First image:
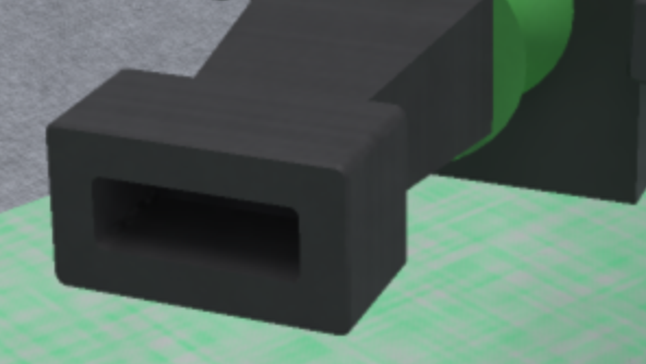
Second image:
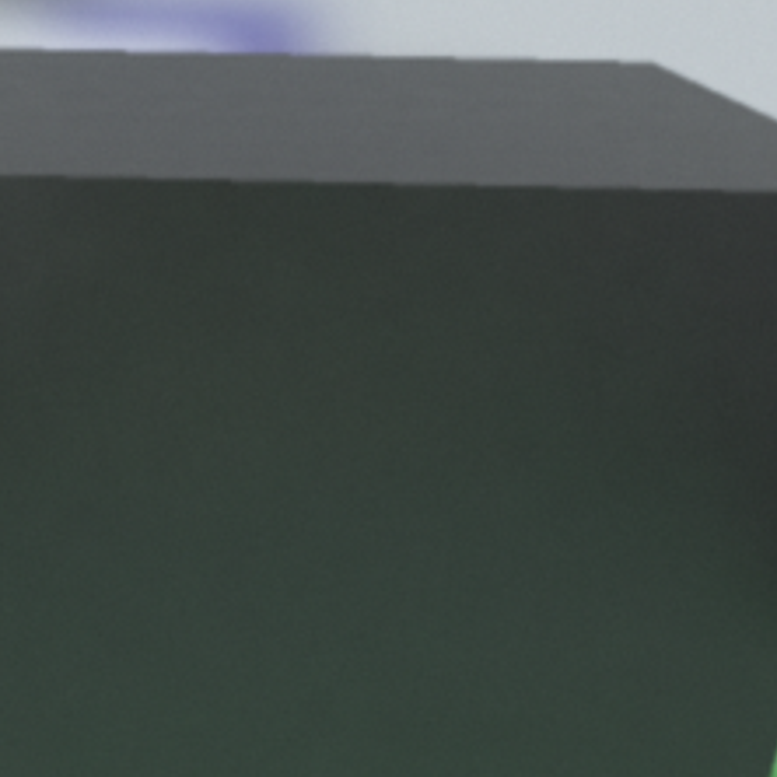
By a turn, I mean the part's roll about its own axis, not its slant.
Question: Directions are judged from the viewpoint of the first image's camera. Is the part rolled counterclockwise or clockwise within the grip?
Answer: counterclockwise
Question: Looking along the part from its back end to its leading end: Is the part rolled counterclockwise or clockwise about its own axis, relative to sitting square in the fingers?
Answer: clockwise
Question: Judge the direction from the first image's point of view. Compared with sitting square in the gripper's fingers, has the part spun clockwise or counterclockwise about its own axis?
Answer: counterclockwise
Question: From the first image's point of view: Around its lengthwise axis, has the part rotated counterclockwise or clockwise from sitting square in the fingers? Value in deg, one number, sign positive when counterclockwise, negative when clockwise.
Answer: +3
